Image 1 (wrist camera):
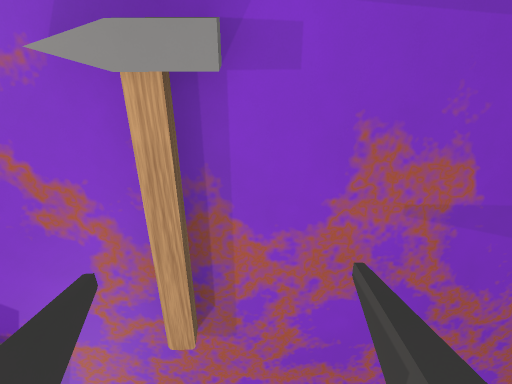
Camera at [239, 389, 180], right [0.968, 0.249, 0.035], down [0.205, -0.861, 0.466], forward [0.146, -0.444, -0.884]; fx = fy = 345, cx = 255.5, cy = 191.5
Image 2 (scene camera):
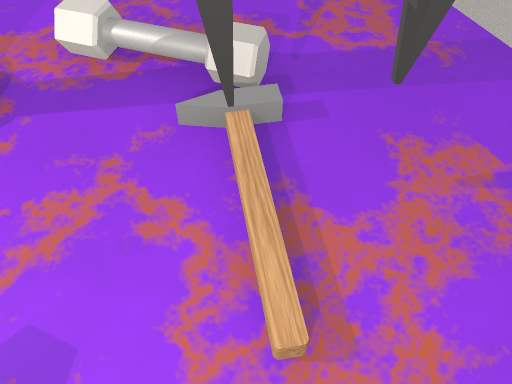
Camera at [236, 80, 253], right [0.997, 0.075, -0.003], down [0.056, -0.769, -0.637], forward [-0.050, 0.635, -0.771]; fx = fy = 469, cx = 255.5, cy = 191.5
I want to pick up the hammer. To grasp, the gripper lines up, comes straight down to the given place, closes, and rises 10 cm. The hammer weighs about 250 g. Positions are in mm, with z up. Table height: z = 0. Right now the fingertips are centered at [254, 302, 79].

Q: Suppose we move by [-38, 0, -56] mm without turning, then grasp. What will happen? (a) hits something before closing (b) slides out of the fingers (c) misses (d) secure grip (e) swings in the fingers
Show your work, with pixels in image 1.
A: Open fingertips: [59, 190] and [252, 184]
Their height above the table: 23 mm
Way in: clear.
Between the pads: nothing. They close 7 mm short of it.
Answer: c

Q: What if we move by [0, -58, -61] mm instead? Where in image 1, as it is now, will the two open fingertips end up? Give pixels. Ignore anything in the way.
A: [129, 282] and [289, 275]

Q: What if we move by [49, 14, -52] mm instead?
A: [235, 205] and [422, 198]
